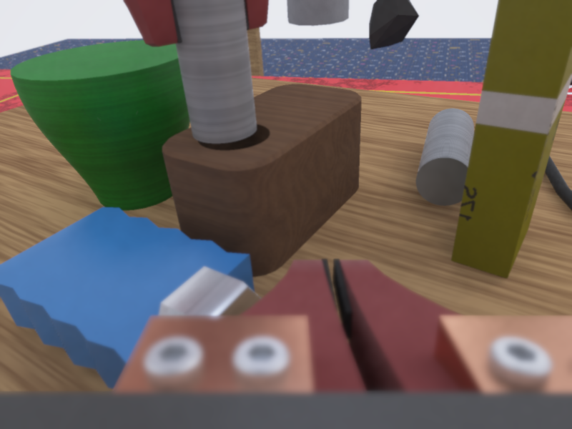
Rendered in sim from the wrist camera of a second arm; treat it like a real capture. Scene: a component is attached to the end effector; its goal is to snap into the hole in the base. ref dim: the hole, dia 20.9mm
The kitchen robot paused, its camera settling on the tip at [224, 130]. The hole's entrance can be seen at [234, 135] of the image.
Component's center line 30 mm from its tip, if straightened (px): [208, 18]

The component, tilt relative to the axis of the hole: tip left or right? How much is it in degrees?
0°
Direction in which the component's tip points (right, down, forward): [0.06, 0.84, 0.53]

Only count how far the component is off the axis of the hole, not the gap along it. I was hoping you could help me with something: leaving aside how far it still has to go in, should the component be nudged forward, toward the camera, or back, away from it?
forward

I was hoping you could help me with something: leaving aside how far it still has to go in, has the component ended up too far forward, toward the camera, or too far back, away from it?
back
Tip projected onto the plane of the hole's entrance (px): [225, 135]
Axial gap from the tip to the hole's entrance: 0.0014 m
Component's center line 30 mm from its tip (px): [208, 18]
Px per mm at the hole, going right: 3.5

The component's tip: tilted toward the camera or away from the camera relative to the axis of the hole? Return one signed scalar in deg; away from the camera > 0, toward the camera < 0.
0
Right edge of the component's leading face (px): [256, 126]
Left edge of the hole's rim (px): [197, 139]
